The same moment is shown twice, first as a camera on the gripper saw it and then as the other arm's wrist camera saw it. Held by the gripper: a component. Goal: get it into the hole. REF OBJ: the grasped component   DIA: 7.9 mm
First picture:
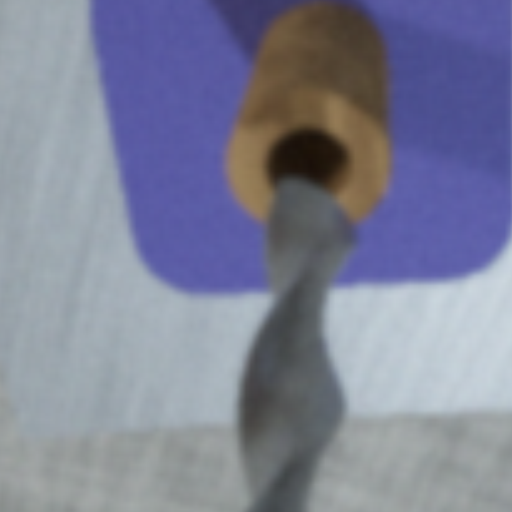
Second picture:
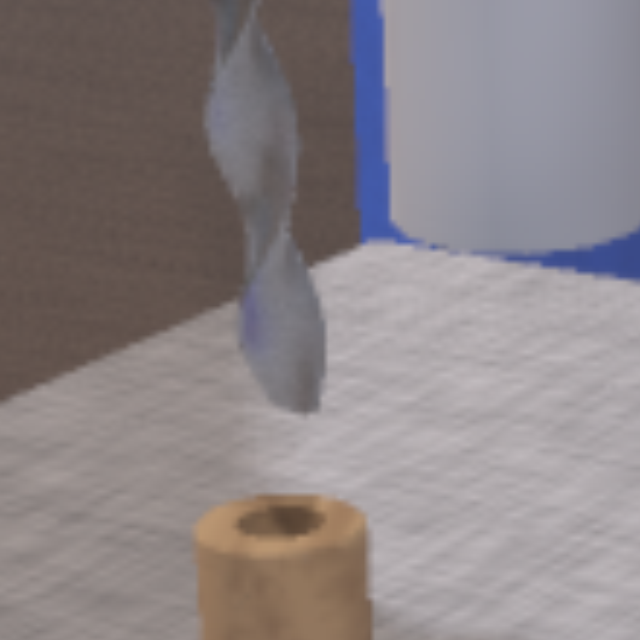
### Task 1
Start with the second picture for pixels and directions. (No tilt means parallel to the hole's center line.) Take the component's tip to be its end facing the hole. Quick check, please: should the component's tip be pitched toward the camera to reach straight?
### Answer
Yes

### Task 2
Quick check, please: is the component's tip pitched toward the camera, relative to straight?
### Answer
No

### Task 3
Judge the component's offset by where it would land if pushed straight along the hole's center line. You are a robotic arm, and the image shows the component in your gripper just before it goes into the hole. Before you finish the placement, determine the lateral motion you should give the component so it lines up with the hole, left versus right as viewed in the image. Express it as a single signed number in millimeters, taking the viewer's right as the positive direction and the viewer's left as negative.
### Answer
-1.4 mm

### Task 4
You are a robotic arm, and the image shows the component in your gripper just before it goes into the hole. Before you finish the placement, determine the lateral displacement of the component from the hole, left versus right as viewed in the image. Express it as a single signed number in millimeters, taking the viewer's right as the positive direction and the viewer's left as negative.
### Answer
+1.4 mm

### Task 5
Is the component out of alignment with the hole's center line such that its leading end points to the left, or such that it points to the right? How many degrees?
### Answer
5° right

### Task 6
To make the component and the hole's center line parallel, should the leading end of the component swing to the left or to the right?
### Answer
left
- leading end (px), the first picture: (315, 206)
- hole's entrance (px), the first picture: (308, 166)
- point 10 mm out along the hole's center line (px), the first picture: (302, 209)
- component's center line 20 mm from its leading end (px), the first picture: (296, 365)
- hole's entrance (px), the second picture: (280, 522)
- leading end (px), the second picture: (290, 397)
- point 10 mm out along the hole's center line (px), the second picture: (275, 417)
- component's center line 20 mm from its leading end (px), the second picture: (261, 196)
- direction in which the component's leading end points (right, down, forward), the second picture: [0.12, 0.85, 0.51]
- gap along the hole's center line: 11.5 mm
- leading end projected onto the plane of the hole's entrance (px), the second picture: (296, 519)
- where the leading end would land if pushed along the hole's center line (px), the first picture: (320, 157)

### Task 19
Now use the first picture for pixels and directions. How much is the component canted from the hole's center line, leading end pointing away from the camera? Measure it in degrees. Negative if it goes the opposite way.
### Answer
-11

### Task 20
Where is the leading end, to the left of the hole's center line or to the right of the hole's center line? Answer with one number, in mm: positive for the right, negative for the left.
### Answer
1.0

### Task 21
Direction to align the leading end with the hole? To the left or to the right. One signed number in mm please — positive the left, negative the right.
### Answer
1.0
